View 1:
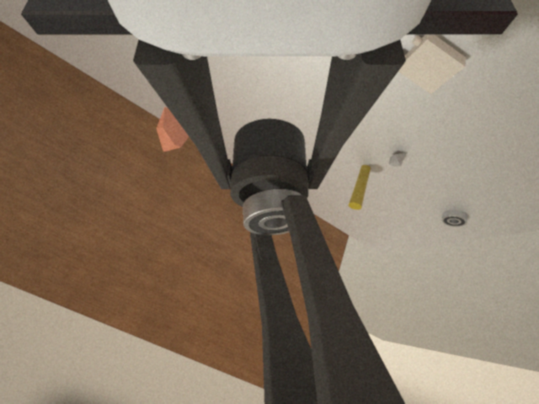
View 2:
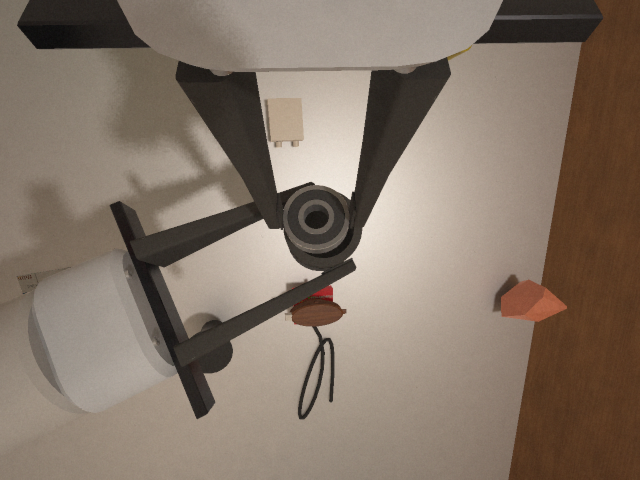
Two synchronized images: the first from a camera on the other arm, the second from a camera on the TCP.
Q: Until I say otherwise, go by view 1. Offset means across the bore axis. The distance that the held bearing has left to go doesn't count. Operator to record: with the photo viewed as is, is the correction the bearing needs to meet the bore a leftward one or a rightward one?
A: Leftward

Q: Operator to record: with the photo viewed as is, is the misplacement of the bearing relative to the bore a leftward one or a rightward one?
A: Rightward

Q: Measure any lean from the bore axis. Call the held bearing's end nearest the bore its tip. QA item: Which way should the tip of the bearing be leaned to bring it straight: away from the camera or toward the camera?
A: The tip should be leaned 2° toward the camera.

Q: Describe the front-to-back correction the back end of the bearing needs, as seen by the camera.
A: Leaning away from the camera

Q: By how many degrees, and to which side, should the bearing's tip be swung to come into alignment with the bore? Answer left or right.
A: 5 degrees, right

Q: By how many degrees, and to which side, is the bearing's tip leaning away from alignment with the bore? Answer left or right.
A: 5 degrees, left

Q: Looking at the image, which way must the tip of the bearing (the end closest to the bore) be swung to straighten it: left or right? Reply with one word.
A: right

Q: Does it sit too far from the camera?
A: No.

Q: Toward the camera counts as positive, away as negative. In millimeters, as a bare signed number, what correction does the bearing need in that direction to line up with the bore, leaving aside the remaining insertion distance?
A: -2.7
